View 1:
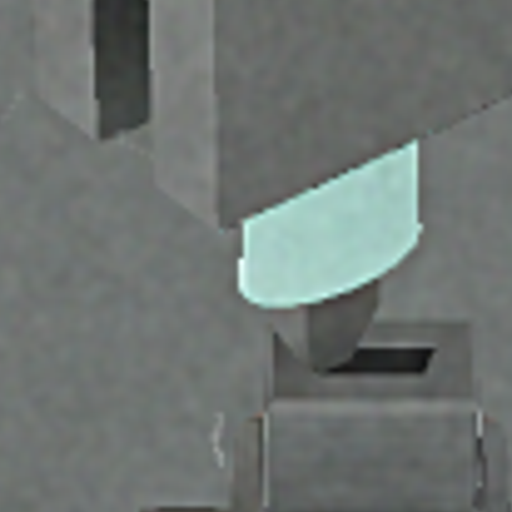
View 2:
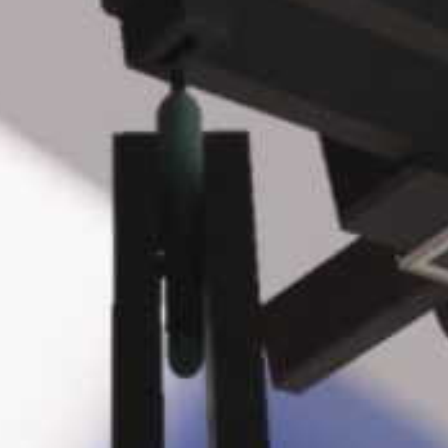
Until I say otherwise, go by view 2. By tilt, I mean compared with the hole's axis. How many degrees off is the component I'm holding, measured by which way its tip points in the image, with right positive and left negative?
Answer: 5°
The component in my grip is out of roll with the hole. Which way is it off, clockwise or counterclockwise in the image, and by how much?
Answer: Counterclockwise, by 39°.
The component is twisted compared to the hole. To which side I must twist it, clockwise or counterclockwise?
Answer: Clockwise
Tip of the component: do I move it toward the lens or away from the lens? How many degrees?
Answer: Toward the lens, 5°
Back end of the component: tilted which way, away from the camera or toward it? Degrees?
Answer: Toward the camera, 5°
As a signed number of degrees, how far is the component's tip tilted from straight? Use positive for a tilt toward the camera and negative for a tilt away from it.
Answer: -5°
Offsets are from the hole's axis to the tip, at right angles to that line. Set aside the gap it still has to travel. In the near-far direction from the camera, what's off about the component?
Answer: It's too far from the camera.
